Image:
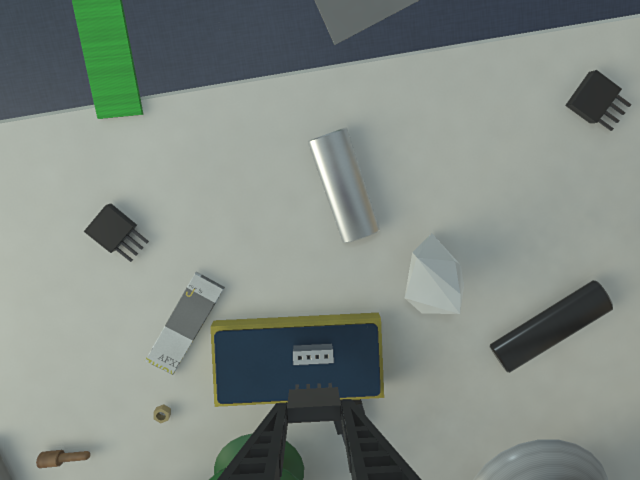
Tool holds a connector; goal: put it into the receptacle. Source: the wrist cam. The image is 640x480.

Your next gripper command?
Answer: It's lined up and straight, so push it straight in.
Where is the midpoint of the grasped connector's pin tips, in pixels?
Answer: (313, 385)
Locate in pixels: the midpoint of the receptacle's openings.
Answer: (313, 357)
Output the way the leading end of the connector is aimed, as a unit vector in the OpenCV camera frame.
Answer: [-0.02, -0.02, 1.00]
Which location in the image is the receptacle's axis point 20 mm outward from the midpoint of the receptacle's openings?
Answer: (313, 369)
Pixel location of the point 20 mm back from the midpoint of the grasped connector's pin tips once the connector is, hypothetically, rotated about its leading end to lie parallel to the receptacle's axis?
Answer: (314, 403)
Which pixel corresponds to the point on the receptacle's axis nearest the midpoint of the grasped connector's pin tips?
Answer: (313, 385)
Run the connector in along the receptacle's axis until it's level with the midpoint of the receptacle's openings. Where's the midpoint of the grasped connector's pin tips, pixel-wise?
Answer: (313, 357)
